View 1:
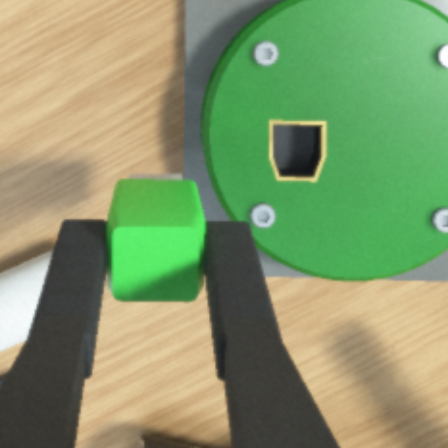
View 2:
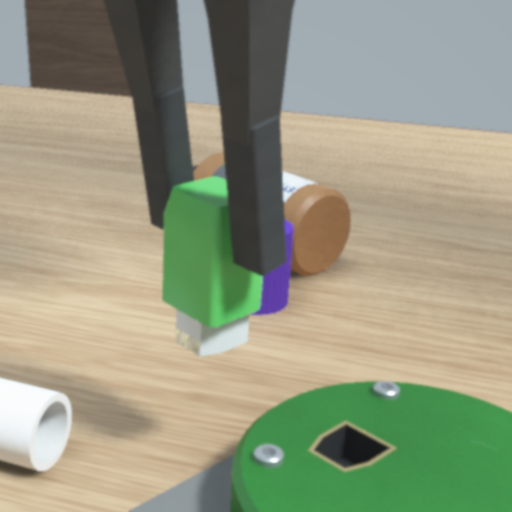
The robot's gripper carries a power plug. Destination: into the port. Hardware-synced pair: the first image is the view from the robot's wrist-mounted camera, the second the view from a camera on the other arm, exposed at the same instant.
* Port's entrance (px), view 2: [348, 447]
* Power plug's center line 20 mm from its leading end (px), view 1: [155, 231]
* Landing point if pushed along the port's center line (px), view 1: [157, 184]
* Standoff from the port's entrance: 15.3 mm
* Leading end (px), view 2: [208, 341]
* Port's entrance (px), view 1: [297, 150]
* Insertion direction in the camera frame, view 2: [-0.03, 0.89, 0.45]
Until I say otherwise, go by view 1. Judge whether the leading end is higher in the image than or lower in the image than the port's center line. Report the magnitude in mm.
9.1 mm lower
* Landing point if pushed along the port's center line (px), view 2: [207, 397]
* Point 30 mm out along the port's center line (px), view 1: [325, 181]
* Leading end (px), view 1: [155, 201]
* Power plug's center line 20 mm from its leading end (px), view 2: [213, 263]
